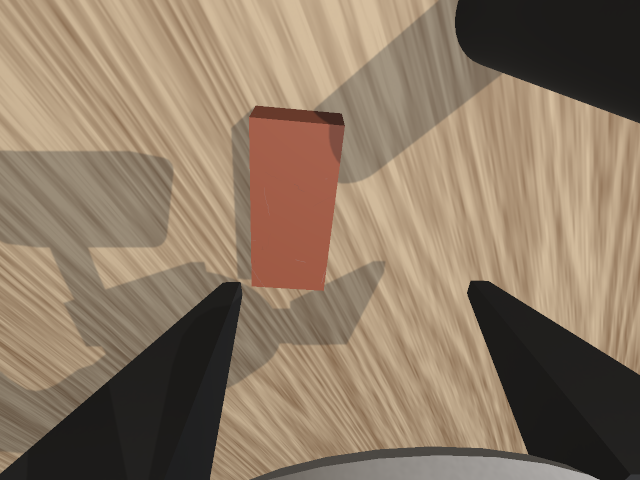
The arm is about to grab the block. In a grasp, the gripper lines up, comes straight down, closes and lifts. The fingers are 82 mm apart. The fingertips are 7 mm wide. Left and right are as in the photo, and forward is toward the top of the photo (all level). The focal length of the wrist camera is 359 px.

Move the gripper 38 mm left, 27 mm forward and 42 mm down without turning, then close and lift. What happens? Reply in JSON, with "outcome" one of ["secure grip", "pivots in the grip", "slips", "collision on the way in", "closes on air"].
{"outcome": "secure grip"}

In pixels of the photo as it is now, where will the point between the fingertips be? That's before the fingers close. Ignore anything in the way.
[258, 171]

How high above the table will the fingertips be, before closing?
3 mm
